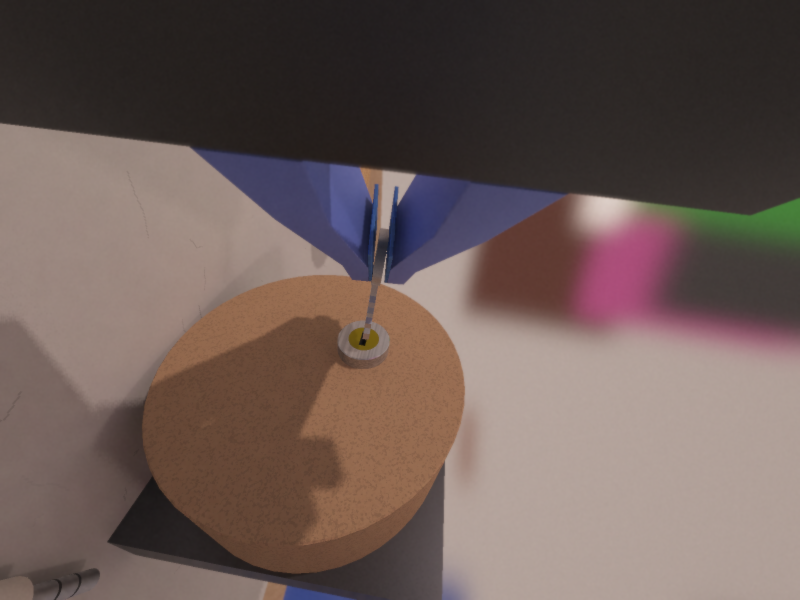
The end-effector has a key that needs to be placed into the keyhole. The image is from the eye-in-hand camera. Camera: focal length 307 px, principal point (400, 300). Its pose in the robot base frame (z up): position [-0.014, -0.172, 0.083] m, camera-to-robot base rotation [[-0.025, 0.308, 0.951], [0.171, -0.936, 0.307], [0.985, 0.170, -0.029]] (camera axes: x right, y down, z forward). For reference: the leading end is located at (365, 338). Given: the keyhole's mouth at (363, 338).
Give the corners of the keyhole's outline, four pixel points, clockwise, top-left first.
(362, 331), (369, 332), (365, 346), (358, 344)
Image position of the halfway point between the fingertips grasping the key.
(380, 255)
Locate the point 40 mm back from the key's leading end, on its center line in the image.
(381, 245)
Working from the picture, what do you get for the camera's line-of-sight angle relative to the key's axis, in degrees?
68°
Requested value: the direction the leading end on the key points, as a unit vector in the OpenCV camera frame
[-0.19, 0.95, 0.24]
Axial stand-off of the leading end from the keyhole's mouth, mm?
7.9 mm
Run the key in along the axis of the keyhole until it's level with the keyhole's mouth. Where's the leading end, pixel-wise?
(365, 349)
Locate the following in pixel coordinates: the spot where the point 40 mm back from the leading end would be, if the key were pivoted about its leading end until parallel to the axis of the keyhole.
(369, 260)
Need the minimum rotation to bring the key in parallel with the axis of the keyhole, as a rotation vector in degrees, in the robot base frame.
[-1, -2, 27]
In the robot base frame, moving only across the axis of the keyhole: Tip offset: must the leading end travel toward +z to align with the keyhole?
no
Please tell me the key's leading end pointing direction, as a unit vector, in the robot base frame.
[0.53, -0.85, -0.03]
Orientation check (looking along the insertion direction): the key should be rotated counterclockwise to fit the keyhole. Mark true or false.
False
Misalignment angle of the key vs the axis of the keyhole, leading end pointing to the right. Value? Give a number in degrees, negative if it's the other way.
-6
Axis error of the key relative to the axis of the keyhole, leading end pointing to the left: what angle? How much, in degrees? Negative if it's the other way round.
6
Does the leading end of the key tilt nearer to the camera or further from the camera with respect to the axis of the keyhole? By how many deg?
nearer, 26°
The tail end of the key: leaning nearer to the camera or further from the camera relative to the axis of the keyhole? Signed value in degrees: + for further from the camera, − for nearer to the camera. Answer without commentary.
26
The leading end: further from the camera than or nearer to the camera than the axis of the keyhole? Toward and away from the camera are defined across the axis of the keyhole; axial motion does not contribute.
nearer
